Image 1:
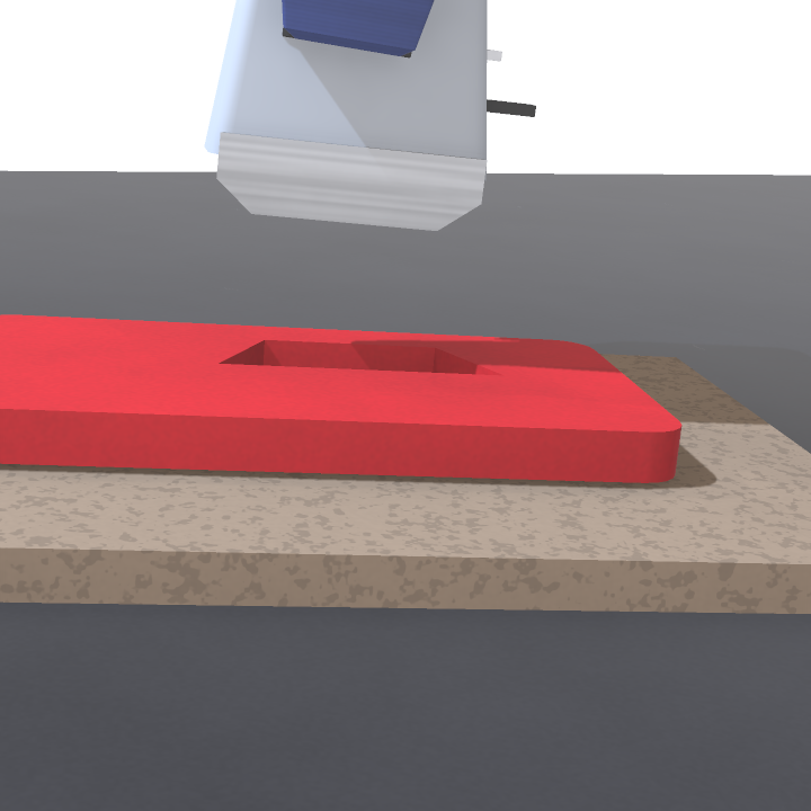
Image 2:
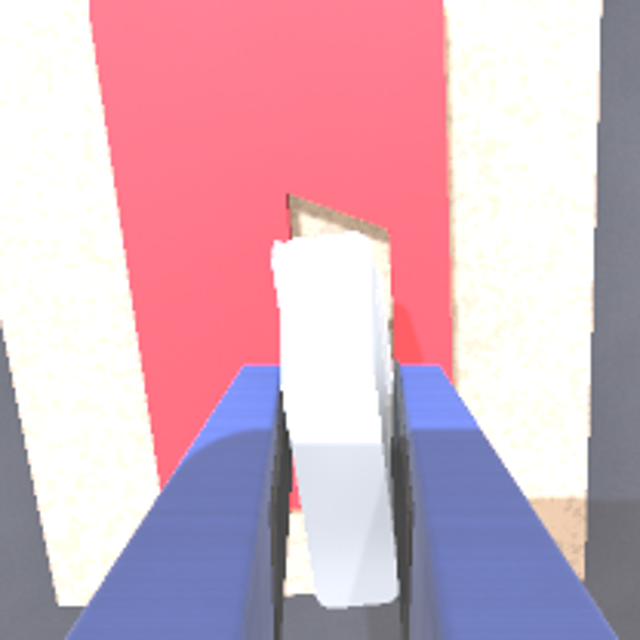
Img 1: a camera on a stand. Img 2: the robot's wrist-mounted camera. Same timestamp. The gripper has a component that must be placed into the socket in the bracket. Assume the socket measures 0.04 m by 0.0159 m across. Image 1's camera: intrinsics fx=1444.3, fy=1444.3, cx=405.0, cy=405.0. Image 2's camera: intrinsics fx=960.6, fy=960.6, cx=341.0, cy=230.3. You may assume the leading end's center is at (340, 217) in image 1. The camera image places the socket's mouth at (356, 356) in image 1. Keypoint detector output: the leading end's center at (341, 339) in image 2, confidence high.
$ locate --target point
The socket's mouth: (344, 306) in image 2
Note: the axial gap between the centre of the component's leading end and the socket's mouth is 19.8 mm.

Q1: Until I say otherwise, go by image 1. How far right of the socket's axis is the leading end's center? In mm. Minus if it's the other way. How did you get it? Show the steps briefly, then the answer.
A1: Leading end at (340, 217), socket at (356, 356)
Gap along the axis ≈ 19.8 mm
Pushed straight in, it lands at (330, 355)
Its miss has a component of 26.3 px left
Scale that way ≈ 6.97 px/mm
Offset = 26.3 / 6.97 = 3.8 mm
So: -3.8
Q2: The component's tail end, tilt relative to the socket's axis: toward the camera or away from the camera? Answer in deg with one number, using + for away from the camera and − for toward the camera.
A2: 0
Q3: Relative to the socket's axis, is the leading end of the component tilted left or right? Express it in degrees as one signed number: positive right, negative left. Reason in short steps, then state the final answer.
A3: Leading end at (340, 217)
20 mm back along its center line: (355, 71)
If it were straight, that would be at (350, 71)
The difference has a component of 5.9 px right
At about 7.35 px/mm, that's 5.9 / 7.35 = 0.8 mm
Its tail end leans asin(0.8 / 20) = 2° that way, so its leading end points left
So: -2
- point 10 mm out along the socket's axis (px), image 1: (361, 287)
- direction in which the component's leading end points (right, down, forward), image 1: [-0.12, 0.96, 0.25]
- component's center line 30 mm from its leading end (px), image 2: (343, 467)
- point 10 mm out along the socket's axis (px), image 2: (344, 333)
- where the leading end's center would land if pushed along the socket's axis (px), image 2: (341, 284)
